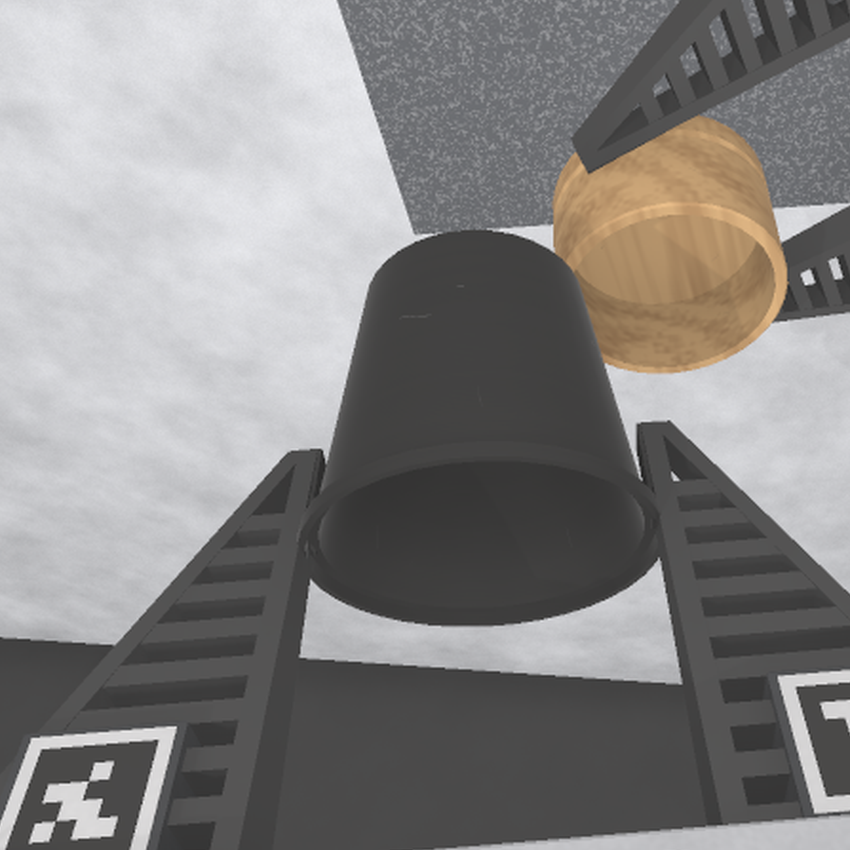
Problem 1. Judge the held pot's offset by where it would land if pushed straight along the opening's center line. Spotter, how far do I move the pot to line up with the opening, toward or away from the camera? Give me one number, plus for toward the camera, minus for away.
-12.6 mm
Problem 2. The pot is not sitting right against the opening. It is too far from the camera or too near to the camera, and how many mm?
Too near to the camera, by 12.6 mm.
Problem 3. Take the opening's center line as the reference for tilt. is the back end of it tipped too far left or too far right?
right
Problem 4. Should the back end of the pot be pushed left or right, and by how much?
Left, 3.0°
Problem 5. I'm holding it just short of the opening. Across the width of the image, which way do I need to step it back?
To the right.
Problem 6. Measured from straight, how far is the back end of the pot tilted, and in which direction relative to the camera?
4.9°, away from the camera
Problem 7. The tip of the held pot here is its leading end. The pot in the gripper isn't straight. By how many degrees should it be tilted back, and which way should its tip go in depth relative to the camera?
4.9°, tip away from the camera
